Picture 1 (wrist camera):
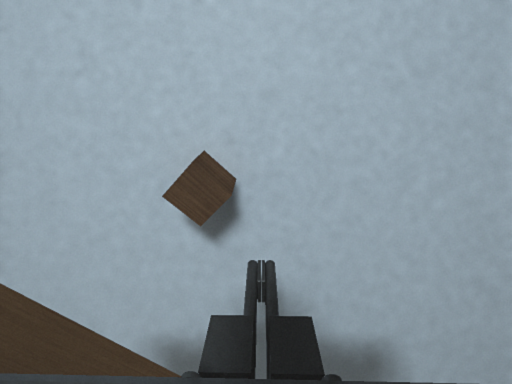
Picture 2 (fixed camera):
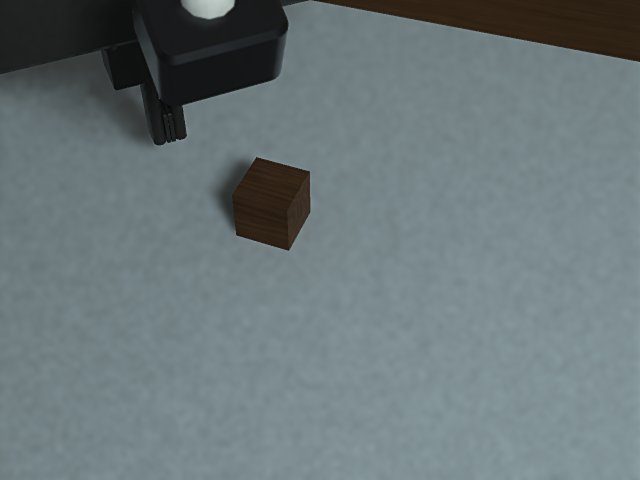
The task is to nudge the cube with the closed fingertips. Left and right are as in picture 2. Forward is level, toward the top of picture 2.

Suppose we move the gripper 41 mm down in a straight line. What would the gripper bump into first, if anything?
The table
